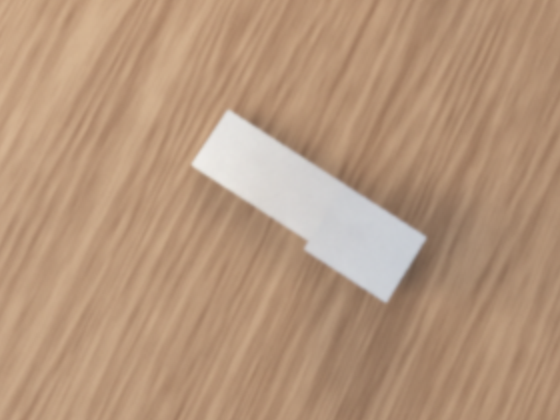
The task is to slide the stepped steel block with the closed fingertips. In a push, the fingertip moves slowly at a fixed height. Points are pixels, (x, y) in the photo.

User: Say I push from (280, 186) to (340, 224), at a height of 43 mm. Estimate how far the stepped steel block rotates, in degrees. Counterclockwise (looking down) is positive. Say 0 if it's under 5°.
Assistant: 0
